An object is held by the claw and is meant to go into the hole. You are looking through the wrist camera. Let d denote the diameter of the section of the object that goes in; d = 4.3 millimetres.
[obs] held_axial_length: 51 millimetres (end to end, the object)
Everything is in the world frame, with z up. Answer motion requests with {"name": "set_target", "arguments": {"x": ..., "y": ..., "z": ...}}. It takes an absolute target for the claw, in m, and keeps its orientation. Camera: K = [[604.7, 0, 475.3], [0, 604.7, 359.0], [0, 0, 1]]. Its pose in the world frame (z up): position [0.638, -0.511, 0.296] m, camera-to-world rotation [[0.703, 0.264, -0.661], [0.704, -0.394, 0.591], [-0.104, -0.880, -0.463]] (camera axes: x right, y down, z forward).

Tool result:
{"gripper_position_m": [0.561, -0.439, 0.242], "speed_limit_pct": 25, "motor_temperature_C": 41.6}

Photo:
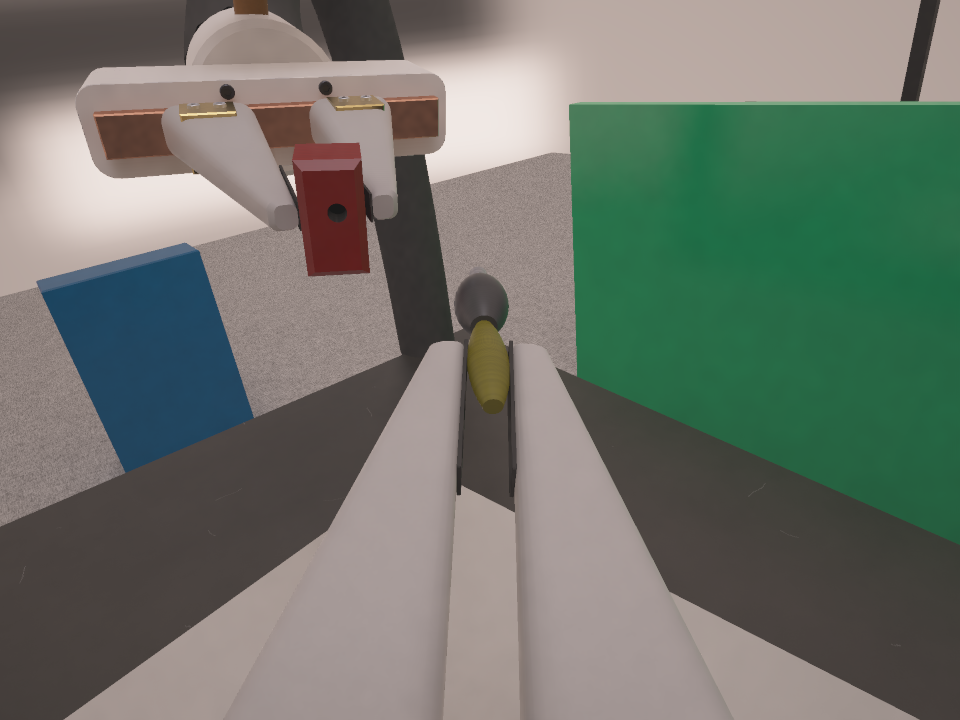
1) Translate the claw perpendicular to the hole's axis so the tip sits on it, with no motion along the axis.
{"name": "set_target", "arguments": {"x": 0.546, "y": -0.465, "z": 0.258}}

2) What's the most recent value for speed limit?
25%
